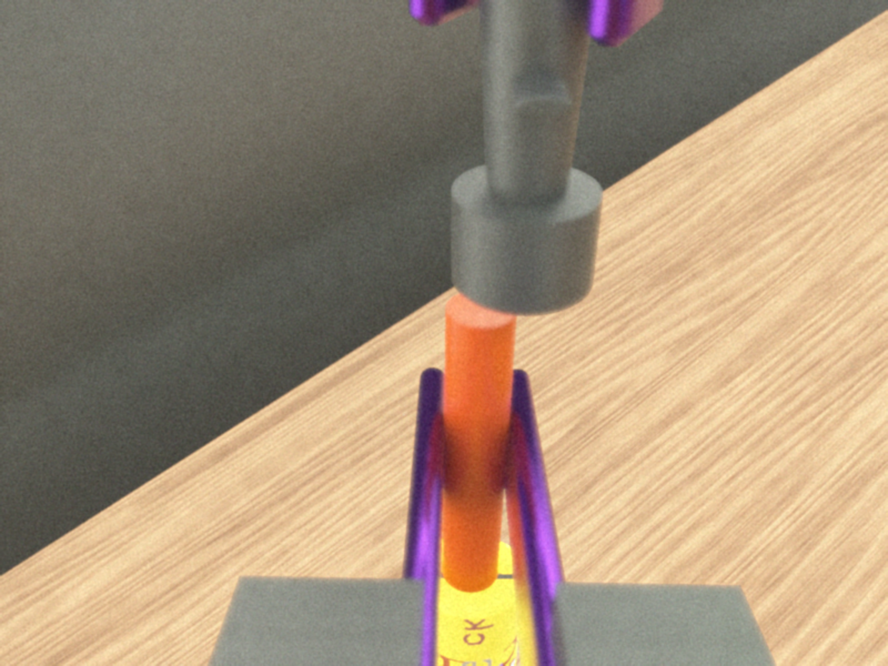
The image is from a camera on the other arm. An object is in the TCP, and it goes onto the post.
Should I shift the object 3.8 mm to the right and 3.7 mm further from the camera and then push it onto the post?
No. That move goes the wrong way. Shift the object 3.8 mm to the left and 3.7 mm further from the camera. Then guide it straight on.
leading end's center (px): (521, 279)
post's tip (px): (481, 308)
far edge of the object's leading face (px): (522, 245)
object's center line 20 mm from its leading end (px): (533, 60)
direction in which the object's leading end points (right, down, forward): [0.01, 0.82, 0.57]
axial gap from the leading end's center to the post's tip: 5.7 mm
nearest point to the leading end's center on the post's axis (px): (483, 258)
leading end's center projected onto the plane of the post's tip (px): (518, 330)
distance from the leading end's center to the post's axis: 5.3 mm
